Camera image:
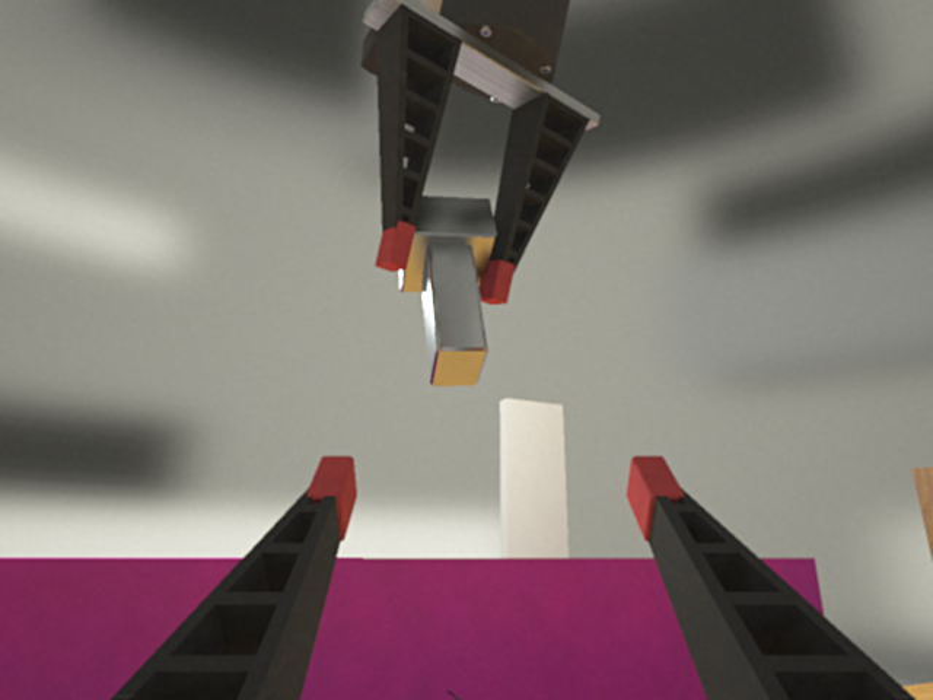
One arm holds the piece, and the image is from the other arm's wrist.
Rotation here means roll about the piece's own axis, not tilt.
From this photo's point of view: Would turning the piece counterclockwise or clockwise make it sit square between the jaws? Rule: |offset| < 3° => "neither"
Clockwise

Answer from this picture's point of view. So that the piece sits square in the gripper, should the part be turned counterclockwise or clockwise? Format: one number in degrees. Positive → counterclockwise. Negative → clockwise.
-25
